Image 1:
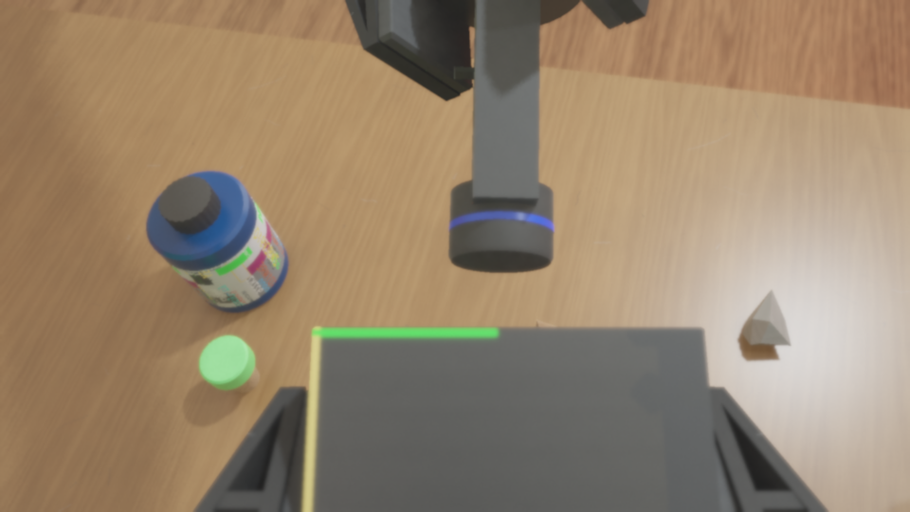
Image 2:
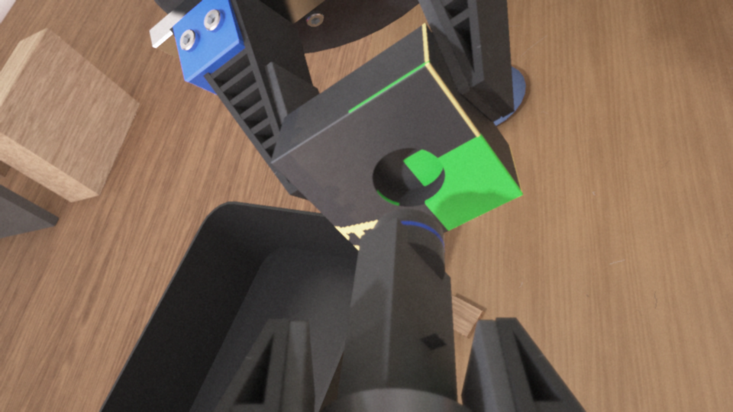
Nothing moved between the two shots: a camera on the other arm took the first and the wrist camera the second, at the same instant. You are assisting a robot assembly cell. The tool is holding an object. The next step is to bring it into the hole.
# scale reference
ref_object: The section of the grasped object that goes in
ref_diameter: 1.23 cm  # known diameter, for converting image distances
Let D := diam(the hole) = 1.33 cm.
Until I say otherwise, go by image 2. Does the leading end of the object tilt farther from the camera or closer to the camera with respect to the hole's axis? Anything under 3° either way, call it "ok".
ok
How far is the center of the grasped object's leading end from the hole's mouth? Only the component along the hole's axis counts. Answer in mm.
10.8 mm
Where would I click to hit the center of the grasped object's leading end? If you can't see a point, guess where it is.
(407, 234)
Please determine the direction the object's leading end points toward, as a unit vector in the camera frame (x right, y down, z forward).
[0.08, -0.64, 0.77]
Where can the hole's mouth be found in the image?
(408, 178)
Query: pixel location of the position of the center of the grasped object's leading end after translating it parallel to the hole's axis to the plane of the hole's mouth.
(407, 195)
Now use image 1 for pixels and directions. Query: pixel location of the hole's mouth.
(481, 351)
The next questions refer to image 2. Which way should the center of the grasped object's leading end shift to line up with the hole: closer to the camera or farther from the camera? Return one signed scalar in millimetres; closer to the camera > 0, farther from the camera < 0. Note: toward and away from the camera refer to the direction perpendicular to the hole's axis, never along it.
3.9
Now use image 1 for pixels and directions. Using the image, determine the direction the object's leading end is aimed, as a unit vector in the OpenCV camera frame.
[-0.03, 0.97, -0.24]
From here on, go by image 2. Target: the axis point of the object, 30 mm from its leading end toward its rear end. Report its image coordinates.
(402, 389)
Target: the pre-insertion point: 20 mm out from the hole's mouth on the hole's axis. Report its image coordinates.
(410, 256)
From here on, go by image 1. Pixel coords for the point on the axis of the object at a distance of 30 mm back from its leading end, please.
(504, 33)
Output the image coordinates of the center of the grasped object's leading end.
(500, 262)
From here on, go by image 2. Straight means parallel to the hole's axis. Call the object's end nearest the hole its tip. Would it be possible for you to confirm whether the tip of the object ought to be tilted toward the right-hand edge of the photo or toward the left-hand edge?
It ought to be tilted toward the left-hand edge.
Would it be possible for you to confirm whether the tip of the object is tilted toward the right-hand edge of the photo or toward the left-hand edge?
It is tilted toward the right-hand edge.
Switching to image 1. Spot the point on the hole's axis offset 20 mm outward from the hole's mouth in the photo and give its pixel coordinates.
(479, 179)
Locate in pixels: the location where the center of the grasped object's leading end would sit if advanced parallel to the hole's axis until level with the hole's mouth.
(502, 354)
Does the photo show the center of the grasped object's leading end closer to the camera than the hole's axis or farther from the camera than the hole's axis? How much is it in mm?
farther, 3.2 mm
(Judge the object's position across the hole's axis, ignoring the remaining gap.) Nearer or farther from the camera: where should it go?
nearer
